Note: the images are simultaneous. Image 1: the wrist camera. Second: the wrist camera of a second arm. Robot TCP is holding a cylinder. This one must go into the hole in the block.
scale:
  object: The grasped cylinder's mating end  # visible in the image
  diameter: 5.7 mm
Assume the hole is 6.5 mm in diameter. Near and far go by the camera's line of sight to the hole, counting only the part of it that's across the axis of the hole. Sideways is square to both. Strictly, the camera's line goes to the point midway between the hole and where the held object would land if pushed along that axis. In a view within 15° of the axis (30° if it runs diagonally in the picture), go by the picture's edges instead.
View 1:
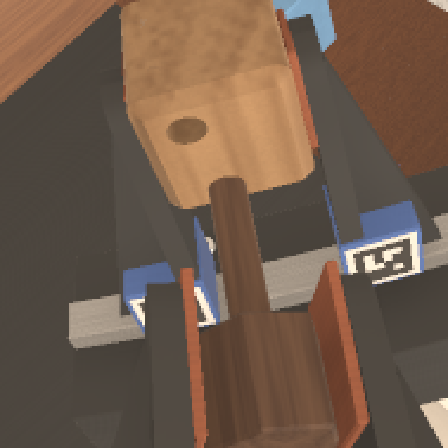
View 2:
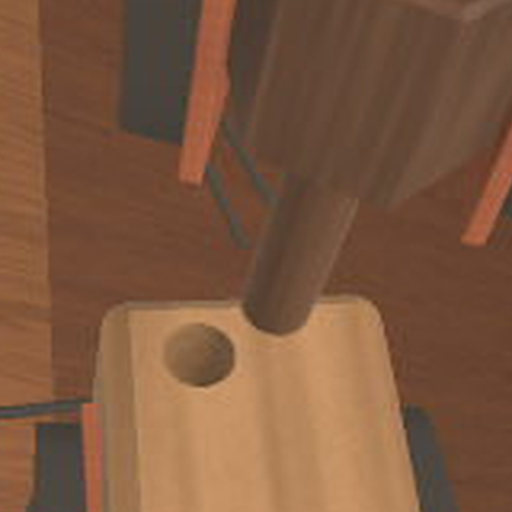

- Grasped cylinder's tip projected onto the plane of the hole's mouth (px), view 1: (217,131)
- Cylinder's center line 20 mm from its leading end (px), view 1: (248,305)
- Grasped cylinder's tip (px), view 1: (226,187)
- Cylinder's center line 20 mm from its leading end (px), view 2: (335,147)
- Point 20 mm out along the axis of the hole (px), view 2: (234,220)
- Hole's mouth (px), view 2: (199,354)
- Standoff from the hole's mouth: 11.1 mm
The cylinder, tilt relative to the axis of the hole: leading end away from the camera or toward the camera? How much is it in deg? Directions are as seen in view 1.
1° toward
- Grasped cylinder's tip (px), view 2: (276,304)
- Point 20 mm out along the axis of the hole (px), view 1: (200,237)
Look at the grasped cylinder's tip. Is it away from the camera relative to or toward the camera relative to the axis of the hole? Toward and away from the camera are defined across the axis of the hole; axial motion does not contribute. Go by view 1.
Away
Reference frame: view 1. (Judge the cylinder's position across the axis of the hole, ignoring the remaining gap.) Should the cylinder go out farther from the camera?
No
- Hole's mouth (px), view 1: (186,130)
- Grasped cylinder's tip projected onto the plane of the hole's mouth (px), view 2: (252,371)
